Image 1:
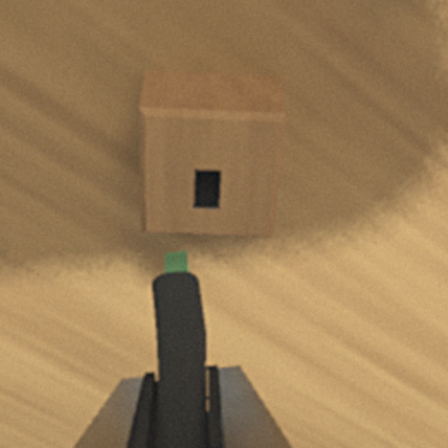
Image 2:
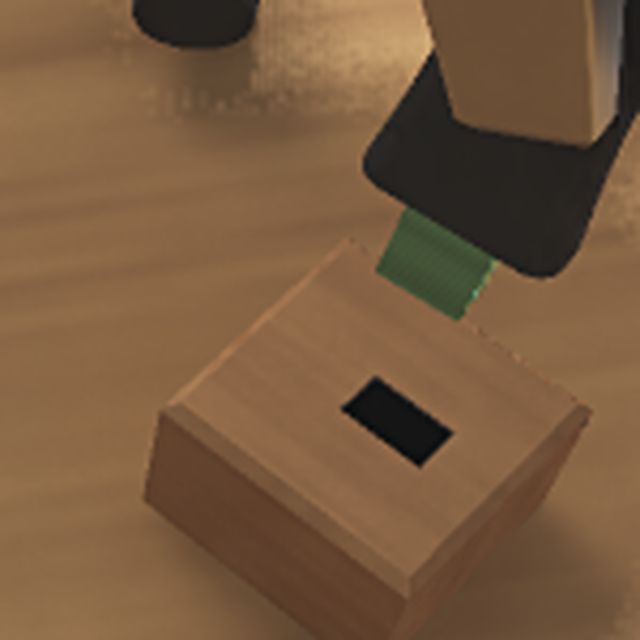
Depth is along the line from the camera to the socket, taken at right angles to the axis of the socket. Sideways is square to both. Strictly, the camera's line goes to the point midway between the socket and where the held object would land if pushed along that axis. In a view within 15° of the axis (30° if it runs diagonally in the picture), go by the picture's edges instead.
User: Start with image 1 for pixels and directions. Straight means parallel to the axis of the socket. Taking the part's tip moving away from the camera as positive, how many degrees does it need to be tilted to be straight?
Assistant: 3.6°

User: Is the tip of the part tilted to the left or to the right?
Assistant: The tip is tilted to the left.

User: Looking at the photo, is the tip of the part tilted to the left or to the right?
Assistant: To the left.

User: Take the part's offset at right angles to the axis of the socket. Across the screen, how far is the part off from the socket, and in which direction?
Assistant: 3.7 mm to the left

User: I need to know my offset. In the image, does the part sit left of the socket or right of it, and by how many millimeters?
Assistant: Left of it, 3.7 mm

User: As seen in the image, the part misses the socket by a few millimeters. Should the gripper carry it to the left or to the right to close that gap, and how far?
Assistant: To the right, 3.7 mm

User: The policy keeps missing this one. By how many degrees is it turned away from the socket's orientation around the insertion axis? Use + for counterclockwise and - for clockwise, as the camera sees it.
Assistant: 7.7°

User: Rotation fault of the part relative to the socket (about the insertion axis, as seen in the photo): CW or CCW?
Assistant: CCW

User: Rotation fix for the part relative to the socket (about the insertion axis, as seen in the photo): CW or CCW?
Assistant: CW
